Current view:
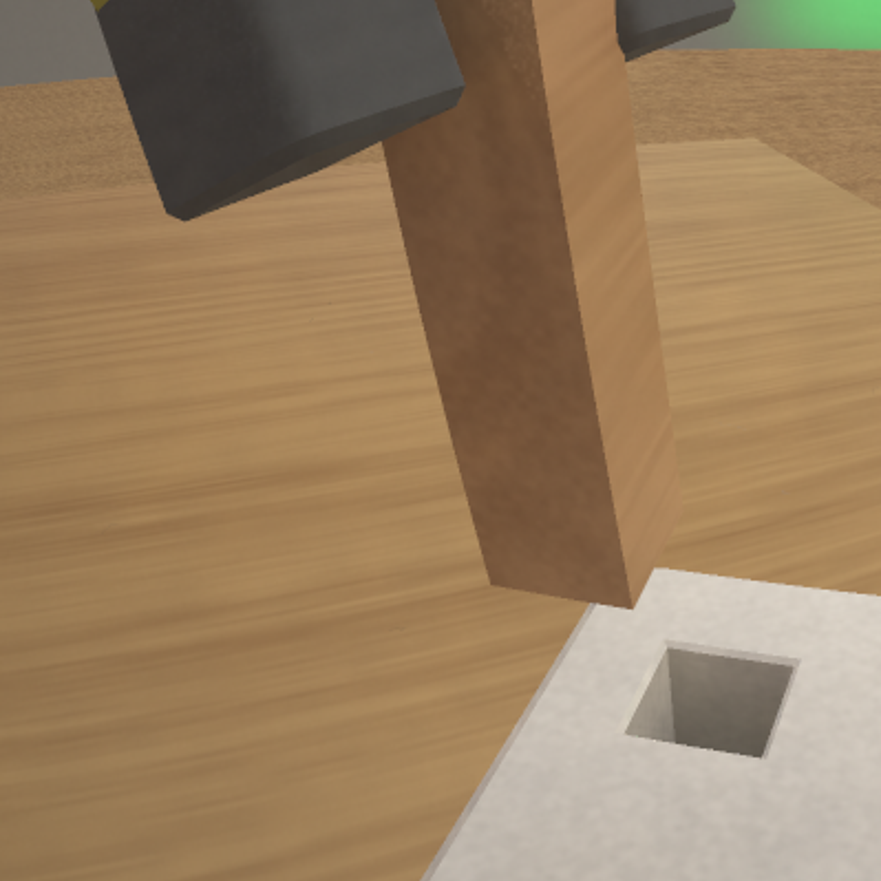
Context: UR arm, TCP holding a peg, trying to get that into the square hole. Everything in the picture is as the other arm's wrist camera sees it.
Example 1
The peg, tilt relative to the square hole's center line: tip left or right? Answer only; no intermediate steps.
Right
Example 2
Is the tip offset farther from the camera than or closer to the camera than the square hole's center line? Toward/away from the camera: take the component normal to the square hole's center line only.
Closer
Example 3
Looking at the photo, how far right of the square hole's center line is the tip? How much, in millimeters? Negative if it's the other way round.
-5.5
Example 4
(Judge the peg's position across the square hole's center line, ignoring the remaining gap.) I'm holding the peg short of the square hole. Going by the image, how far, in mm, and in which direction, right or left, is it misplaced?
5.5 mm, left
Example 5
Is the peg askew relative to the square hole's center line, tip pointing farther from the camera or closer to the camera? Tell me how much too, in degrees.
6 deg farther
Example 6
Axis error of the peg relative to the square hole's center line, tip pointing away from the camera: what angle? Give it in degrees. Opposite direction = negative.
6
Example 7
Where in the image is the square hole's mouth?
[711, 695]
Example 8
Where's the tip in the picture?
[589, 551]
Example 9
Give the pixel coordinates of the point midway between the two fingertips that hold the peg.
[480, 105]
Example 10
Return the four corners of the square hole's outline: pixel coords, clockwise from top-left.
[666, 643], [794, 662], [761, 753], [623, 729]
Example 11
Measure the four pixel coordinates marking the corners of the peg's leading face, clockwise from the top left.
[551, 495], [684, 513], [633, 613], [491, 588]
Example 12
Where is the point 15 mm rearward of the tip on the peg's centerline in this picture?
[535, 271]
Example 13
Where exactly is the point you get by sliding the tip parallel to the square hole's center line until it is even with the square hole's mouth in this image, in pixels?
[612, 735]
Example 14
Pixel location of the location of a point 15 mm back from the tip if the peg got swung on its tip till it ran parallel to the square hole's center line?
[558, 254]
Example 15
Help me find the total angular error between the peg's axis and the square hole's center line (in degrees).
7
